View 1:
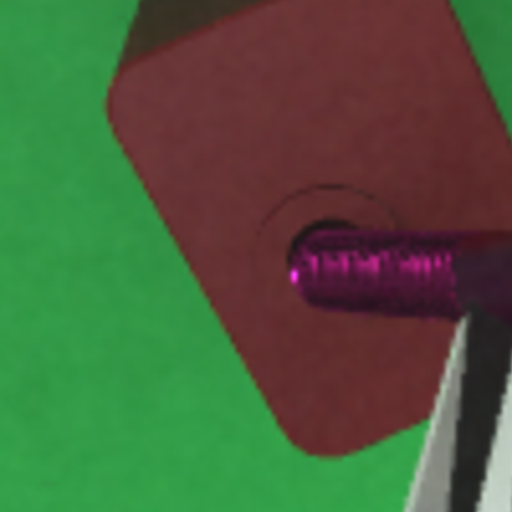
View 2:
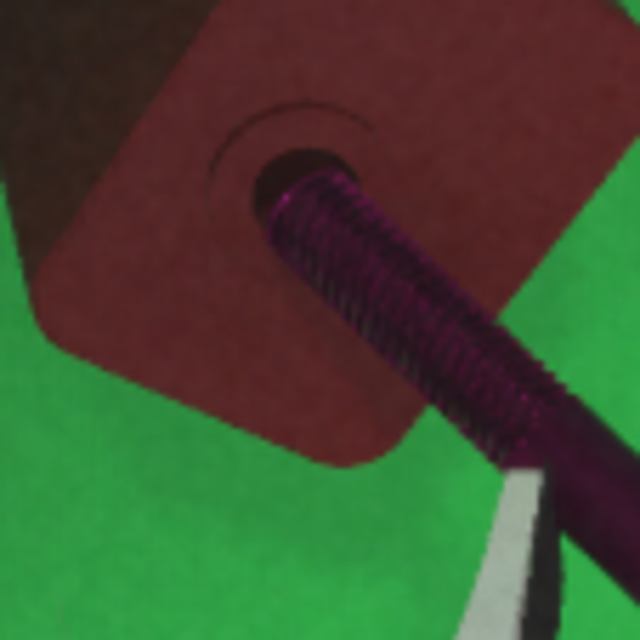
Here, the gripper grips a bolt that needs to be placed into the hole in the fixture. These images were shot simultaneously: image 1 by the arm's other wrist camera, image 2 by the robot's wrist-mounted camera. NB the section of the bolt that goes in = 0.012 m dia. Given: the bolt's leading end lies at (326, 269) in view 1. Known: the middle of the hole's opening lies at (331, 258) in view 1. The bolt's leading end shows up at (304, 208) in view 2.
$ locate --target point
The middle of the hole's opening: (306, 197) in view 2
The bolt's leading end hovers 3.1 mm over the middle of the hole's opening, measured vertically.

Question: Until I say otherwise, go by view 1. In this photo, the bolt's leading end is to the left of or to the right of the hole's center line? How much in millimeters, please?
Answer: left, 1 mm
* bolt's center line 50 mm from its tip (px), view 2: (622, 513)
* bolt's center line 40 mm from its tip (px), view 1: (495, 277)

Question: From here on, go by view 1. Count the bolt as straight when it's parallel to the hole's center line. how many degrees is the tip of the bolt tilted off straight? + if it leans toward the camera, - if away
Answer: -14°

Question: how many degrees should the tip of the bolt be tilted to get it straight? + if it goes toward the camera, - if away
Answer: +14°
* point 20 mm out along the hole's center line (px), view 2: (350, 291)
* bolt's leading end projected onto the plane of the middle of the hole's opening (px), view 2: (298, 195)
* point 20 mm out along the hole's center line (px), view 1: (338, 308)
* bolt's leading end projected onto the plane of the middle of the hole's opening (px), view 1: (325, 262)

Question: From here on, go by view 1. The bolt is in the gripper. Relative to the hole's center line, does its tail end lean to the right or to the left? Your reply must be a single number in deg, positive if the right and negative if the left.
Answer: 30

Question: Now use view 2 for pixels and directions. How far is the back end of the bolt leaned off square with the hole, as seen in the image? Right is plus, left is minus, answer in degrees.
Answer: 19°
